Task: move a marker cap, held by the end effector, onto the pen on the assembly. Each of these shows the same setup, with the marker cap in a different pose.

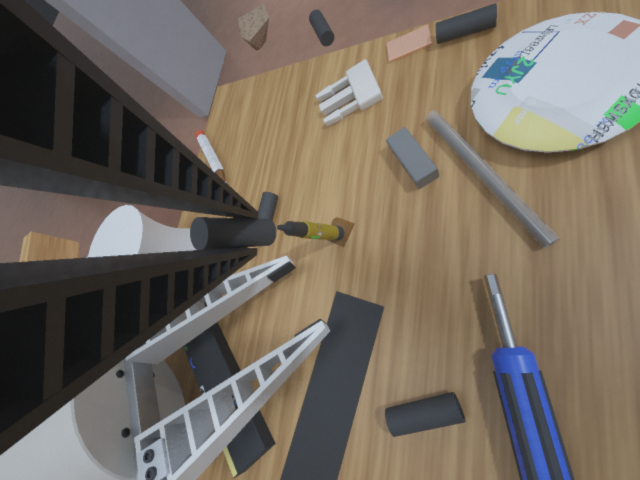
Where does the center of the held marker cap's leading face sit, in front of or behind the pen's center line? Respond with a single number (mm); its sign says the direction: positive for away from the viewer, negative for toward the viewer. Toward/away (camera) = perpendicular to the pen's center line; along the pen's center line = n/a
-2.9
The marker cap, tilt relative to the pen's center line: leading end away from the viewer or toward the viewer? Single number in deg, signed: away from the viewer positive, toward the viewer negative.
-4
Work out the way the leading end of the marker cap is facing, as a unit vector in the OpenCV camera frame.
[0.62, -0.02, 0.79]
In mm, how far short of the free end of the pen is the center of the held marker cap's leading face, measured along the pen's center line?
11.2 mm

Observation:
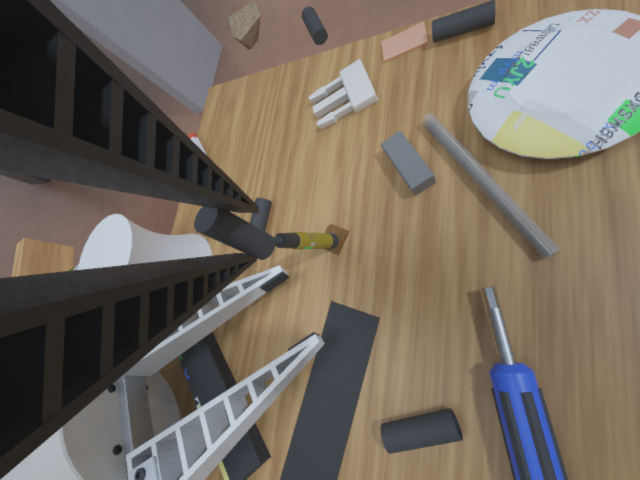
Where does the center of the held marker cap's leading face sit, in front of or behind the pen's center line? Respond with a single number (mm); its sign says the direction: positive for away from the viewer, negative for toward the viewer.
-2.2
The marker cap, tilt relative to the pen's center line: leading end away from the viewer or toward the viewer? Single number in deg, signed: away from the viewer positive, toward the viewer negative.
1
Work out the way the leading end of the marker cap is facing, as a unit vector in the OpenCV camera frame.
[0.51, 0.36, 0.78]
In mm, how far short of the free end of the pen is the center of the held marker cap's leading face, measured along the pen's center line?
5.1 mm

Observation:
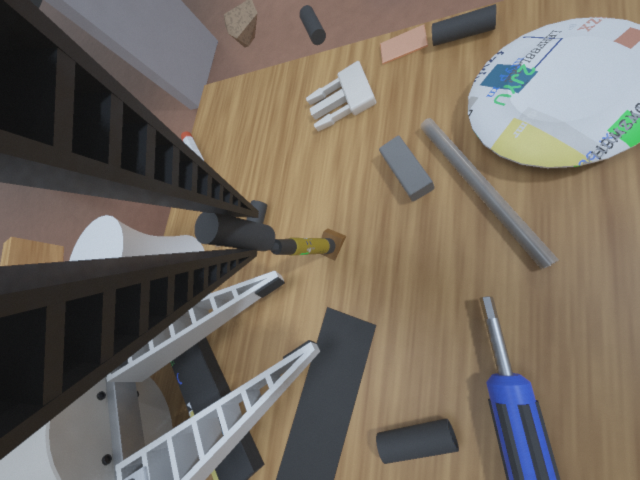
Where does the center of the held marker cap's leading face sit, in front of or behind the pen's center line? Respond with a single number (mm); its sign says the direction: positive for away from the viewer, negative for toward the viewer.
-0.9
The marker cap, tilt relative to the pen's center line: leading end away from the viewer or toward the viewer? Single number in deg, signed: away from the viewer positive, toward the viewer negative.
4
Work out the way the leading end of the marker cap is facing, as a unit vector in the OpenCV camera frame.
[0.48, 0.13, 0.87]
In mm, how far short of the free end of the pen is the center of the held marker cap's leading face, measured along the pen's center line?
0.9 mm

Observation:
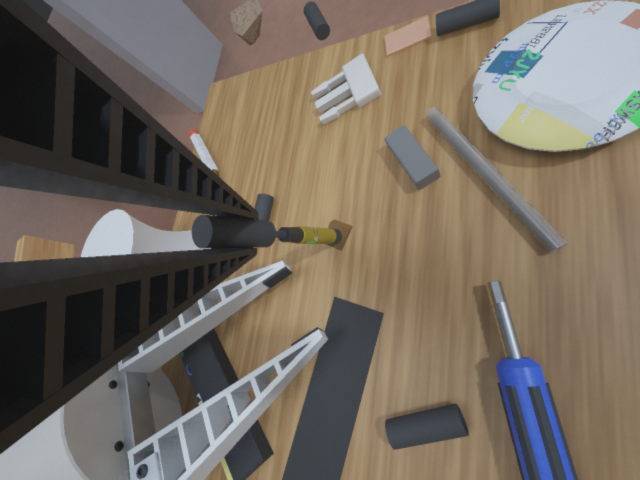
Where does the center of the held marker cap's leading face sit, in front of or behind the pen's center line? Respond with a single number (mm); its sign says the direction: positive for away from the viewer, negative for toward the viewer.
0.0
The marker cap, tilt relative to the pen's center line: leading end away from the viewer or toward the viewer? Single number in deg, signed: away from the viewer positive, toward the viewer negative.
0
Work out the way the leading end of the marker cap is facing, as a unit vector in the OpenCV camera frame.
[0.56, 0.02, 0.83]
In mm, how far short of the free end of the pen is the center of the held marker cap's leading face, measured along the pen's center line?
4.2 mm
